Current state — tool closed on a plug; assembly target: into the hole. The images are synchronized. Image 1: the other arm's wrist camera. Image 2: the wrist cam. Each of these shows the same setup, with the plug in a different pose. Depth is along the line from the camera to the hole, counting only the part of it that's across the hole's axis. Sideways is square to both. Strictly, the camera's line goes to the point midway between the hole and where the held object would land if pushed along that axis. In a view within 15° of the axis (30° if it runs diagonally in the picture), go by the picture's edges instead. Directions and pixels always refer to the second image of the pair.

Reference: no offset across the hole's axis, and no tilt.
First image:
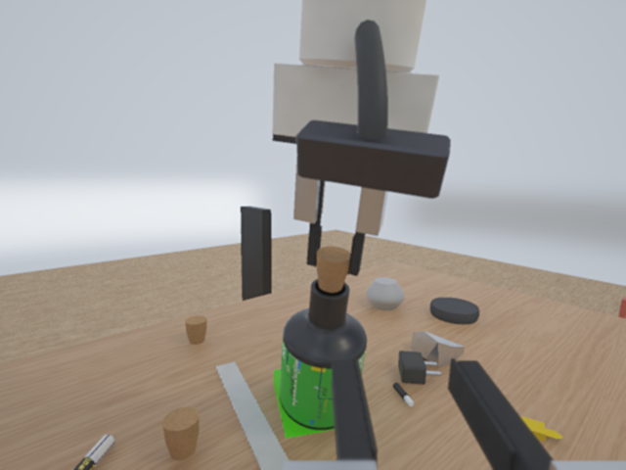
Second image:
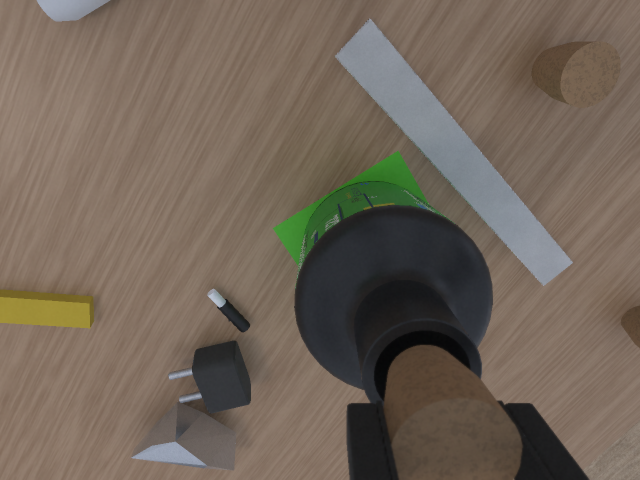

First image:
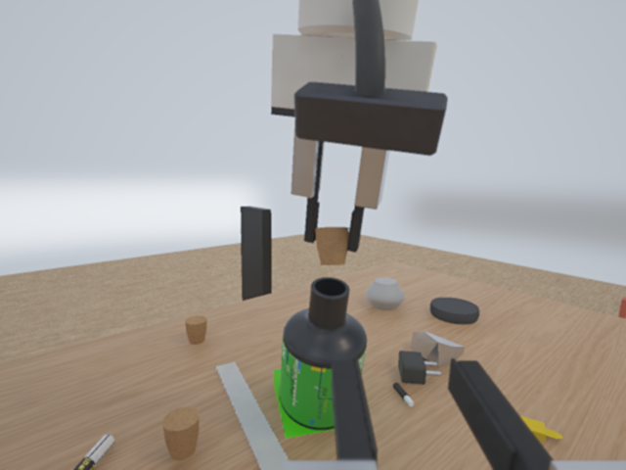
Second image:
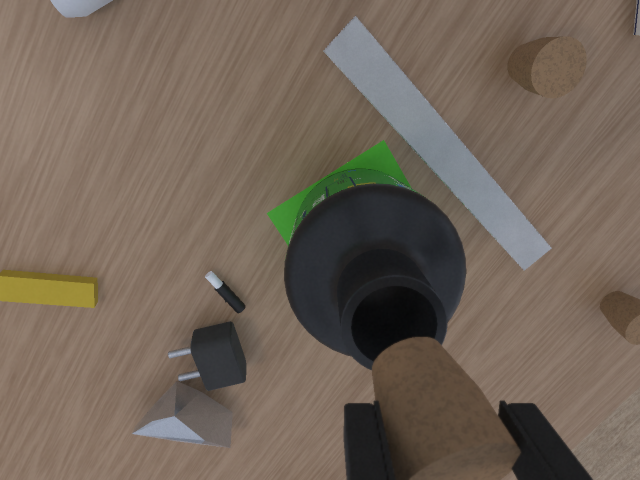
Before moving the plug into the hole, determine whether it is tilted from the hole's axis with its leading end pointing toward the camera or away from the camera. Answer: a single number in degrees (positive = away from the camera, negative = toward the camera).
-28

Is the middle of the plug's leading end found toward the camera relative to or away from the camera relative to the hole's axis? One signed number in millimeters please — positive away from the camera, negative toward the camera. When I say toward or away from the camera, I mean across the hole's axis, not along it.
0.1

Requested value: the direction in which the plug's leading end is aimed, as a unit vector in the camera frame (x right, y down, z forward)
[-0.23, -0.62, 0.75]

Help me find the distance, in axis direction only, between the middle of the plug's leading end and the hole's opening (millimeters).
20.8
